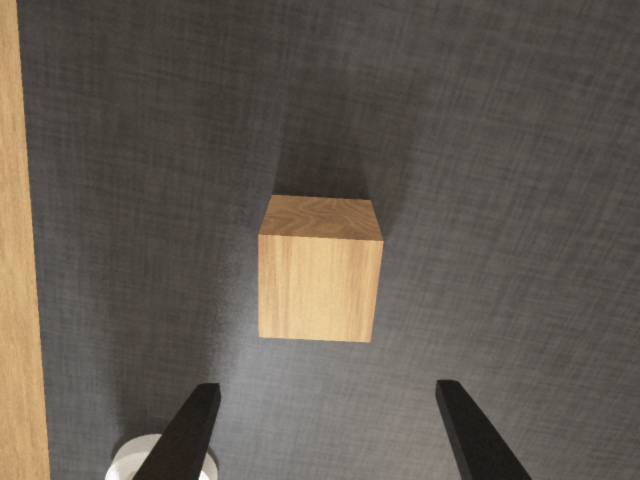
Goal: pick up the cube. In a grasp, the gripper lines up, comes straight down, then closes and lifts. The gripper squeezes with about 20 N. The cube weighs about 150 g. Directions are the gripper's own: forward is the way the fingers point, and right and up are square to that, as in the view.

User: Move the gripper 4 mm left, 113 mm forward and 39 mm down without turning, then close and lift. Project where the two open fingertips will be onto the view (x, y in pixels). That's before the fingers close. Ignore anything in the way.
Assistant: (260, 305) and (379, 303)

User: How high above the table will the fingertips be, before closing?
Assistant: 30 mm

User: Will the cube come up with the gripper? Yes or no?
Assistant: Yes
